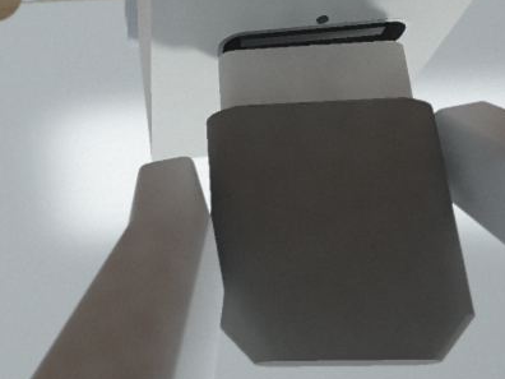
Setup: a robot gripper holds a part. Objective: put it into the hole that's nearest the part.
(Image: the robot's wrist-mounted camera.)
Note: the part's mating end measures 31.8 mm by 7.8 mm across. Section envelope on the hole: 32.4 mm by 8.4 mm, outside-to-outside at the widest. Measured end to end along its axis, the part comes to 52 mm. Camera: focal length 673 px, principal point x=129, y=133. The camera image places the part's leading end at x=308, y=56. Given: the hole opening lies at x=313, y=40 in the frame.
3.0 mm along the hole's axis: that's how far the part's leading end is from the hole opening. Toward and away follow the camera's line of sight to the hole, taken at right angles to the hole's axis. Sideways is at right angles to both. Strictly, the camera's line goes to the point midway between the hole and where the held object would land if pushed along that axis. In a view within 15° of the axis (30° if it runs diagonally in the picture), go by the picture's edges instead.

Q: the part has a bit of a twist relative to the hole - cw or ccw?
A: ccw

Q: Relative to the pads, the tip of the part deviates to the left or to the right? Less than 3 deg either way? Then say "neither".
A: right

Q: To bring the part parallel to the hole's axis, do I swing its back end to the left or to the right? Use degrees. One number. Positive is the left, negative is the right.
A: -5

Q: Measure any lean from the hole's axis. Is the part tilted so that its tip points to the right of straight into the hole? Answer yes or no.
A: yes

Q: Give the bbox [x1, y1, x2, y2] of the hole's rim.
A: [223, 21, 405, 59]

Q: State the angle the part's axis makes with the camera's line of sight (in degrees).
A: 60 deg

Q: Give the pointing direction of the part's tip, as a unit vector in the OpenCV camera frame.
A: [0.00, -0.91, 0.41]

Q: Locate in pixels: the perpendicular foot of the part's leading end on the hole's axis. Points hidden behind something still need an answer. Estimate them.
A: x=316, y=55

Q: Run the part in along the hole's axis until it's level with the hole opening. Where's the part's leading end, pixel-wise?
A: x=305, y=41

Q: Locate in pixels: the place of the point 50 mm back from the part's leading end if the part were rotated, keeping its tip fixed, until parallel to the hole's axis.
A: x=375, y=350
